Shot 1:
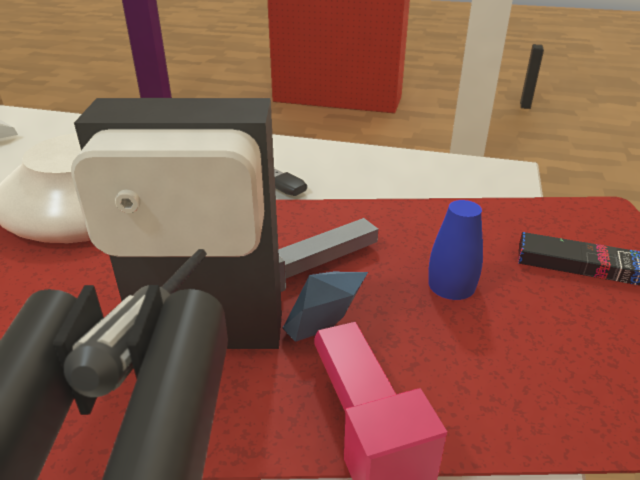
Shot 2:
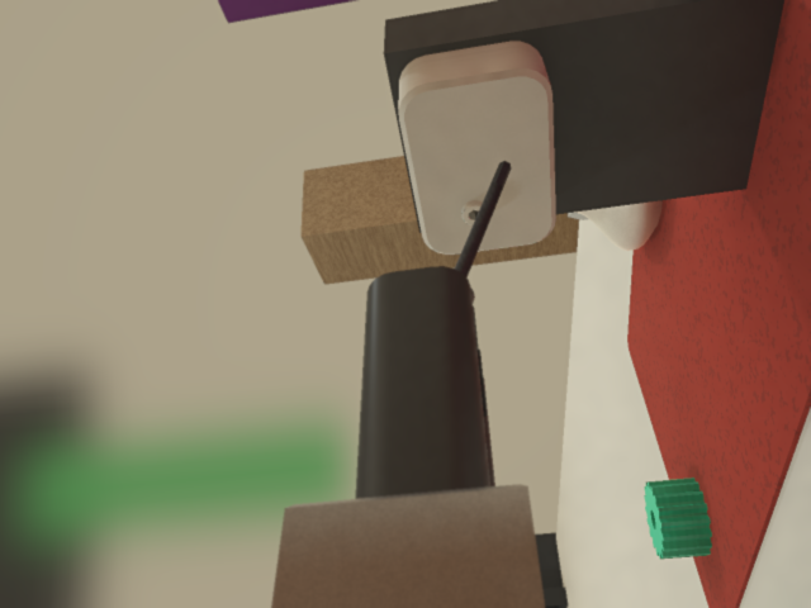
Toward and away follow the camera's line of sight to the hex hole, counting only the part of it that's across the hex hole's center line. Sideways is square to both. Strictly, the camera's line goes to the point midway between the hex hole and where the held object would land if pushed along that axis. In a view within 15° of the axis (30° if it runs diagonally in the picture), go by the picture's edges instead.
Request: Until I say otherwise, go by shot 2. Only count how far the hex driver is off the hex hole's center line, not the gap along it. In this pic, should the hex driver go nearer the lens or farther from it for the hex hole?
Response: Farther

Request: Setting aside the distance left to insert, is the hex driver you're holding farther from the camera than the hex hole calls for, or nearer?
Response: Nearer

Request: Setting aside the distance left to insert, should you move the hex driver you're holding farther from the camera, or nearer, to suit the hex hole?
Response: Farther

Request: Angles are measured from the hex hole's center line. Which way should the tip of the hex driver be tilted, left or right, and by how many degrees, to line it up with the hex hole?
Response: Left, 21 degrees

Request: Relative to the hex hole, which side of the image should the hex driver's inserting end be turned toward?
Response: Left

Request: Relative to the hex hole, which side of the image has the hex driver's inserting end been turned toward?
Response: Right

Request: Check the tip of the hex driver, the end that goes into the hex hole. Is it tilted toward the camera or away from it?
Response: Toward the camera

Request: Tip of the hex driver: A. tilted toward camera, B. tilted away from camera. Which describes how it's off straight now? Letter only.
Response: A

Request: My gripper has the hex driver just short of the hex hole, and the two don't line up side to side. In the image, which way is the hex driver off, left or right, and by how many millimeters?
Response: Right, 11 mm

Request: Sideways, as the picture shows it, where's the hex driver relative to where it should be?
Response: Too far right

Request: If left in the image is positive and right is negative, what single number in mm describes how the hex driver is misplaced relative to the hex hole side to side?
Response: -11 mm
